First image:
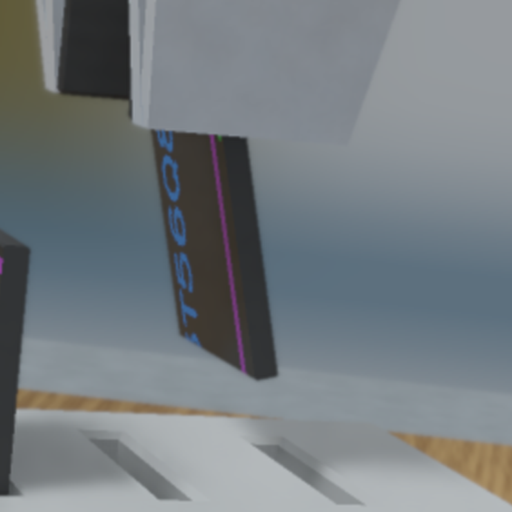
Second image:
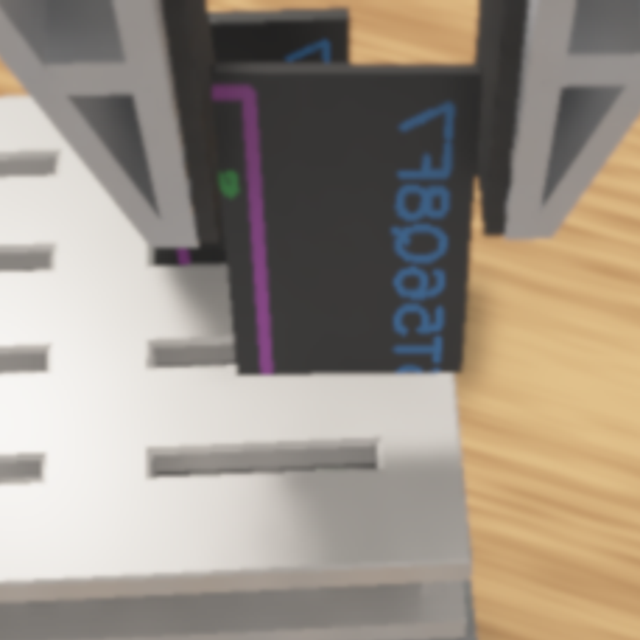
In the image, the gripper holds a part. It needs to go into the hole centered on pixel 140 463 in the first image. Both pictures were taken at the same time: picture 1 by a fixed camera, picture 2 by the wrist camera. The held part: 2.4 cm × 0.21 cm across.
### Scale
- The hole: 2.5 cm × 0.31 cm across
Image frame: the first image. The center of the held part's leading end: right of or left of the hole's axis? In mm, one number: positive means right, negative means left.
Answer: 6.4
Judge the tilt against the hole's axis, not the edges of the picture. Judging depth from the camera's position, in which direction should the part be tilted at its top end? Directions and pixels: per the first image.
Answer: Away from the camera's position
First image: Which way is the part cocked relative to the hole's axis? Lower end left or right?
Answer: right
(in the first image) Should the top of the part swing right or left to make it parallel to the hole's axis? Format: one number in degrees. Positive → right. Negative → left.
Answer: 13
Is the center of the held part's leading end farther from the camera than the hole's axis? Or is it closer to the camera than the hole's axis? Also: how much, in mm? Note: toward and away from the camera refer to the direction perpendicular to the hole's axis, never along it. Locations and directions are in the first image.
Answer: 12.3 mm farther
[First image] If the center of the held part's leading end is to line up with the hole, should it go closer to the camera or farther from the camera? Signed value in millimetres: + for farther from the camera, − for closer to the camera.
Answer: -12.3
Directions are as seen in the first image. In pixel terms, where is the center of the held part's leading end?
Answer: x=226, y=356
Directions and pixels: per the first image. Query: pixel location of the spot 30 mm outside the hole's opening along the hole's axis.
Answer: x=175, y=106
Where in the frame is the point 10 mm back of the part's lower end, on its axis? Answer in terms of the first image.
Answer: x=211, y=245
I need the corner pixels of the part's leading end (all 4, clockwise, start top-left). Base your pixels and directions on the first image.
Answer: x=179, y=337, x=201, y=333, x=279, y=377, x=255, y=382
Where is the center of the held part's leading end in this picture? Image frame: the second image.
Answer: x=349, y=370
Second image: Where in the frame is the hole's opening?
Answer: x=261, y=349
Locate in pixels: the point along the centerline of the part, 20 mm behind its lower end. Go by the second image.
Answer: x=348, y=194
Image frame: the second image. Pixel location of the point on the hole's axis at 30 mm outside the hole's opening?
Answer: x=237, y=135
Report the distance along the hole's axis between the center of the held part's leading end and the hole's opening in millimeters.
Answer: 7.8 mm
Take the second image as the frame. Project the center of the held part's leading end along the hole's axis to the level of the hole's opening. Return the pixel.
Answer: x=351, y=416
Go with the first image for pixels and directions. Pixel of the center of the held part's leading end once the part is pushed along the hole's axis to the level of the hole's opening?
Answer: x=217, y=442
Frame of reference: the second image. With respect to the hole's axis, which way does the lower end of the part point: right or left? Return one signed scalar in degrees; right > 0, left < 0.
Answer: -2
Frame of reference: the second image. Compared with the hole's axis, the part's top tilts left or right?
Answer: right
